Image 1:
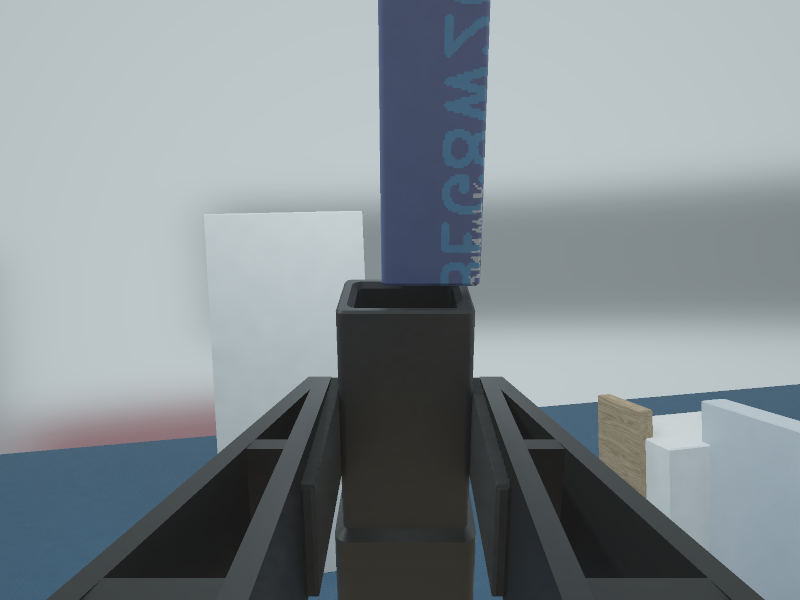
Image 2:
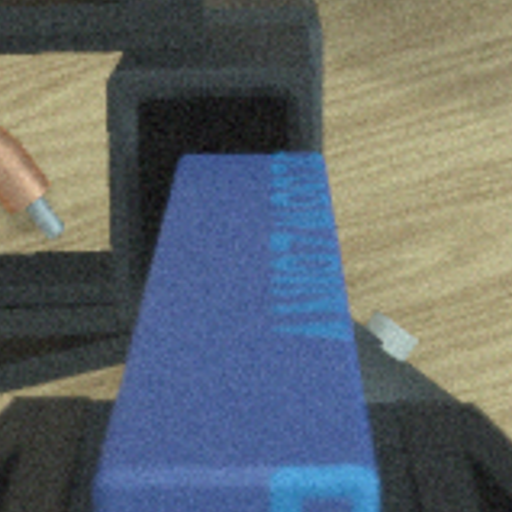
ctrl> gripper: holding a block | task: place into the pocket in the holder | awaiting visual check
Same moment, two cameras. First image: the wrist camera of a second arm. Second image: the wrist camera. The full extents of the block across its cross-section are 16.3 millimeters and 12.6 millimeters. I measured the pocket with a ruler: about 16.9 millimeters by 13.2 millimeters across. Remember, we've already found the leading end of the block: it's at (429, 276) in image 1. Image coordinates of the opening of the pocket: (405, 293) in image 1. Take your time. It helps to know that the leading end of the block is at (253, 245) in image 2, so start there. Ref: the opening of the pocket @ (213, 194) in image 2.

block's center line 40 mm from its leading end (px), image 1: (432, 26)
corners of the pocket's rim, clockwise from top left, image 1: (358, 282), (452, 282), (458, 306), (352, 306)
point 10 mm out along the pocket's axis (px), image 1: (405, 235)
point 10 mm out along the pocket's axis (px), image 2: (210, 216)
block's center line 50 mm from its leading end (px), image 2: (247, 407)
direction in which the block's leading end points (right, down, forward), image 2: [0.02, -0.16, 0.99]
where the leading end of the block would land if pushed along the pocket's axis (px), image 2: (253, 241)
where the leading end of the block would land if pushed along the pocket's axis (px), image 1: (429, 288)
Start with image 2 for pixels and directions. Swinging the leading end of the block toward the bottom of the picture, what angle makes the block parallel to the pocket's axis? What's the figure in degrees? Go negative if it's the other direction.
0
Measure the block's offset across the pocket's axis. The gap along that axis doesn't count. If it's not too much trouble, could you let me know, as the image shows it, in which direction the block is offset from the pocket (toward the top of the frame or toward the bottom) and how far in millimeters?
Toward the bottom of the frame, 4 mm
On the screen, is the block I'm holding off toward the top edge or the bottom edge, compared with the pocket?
bottom
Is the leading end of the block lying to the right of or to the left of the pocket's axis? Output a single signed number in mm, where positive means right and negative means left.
3
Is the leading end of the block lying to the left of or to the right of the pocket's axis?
right
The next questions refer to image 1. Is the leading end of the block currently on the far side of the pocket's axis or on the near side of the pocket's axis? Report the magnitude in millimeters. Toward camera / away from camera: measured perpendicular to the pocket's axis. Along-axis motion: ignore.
far side, 3 mm
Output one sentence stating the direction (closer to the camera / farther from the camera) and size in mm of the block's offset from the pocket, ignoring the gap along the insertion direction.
The block is 3 mm farther from the camera.
